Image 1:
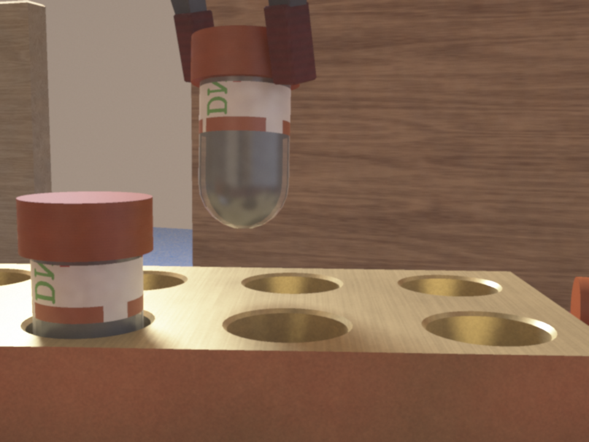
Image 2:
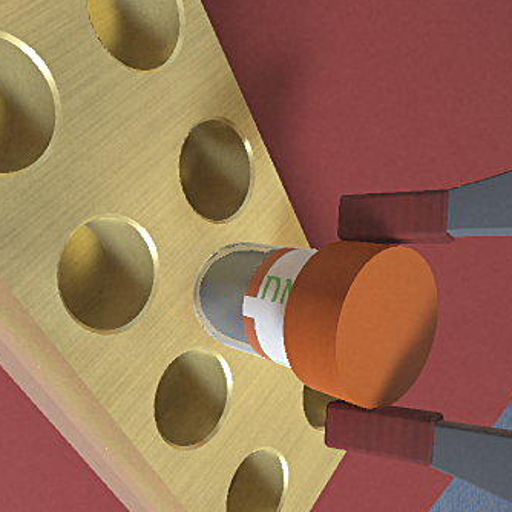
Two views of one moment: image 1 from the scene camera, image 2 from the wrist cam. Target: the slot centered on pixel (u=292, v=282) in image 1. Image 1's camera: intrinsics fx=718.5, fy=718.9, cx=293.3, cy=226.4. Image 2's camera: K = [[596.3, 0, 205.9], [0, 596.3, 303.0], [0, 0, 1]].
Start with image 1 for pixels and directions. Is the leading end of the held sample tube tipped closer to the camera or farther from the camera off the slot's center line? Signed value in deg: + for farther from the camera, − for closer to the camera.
-7
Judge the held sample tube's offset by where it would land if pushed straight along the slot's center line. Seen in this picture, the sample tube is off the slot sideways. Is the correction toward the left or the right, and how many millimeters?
Toward the right, 15 mm
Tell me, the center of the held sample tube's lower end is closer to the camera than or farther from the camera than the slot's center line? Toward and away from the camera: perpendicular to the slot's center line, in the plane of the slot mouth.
closer
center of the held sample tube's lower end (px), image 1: [243, 228]
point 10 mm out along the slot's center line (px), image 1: [292, 251]
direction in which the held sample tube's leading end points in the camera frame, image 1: [-0.02, 1.00, 0.02]
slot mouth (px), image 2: [111, 274]
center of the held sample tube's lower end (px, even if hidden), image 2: [213, 287]
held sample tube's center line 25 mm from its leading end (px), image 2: [278, 303]
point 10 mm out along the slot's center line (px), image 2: [133, 276]
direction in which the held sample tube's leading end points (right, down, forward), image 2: [-0.61, -0.16, 0.78]
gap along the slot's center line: 19 mm
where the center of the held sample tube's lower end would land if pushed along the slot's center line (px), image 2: [168, 283]
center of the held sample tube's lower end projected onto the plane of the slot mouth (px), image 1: [243, 291]
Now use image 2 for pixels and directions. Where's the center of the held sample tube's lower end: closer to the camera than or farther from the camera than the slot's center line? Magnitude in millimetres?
20 mm farther
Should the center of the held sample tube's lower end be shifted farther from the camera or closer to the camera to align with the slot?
closer
